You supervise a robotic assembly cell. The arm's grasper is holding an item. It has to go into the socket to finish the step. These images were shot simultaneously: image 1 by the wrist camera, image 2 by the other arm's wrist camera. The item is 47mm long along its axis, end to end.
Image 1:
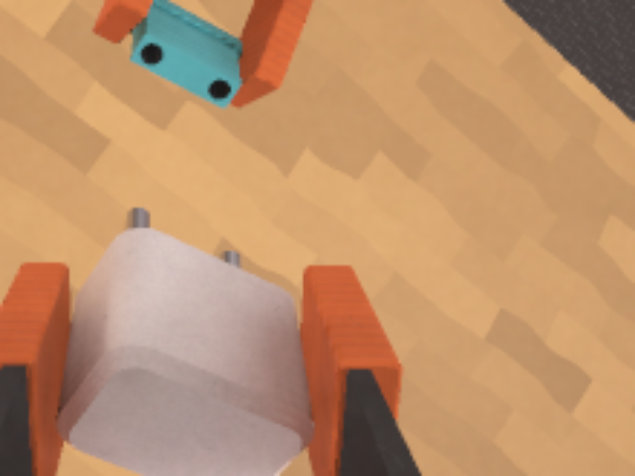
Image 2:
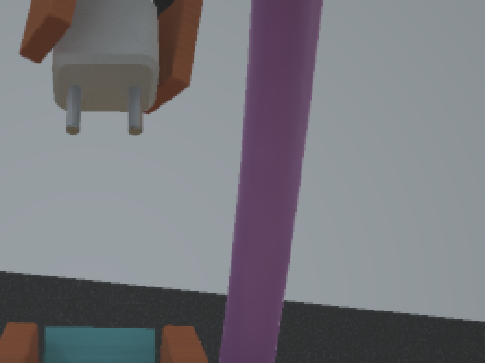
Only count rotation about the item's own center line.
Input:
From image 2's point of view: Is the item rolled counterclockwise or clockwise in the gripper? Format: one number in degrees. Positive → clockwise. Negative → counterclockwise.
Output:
-30
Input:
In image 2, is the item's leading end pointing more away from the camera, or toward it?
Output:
toward
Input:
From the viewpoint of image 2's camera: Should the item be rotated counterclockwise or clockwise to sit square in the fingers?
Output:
clockwise
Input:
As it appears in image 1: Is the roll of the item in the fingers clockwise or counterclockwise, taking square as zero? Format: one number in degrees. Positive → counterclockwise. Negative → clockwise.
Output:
-30
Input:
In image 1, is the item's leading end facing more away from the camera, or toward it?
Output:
away
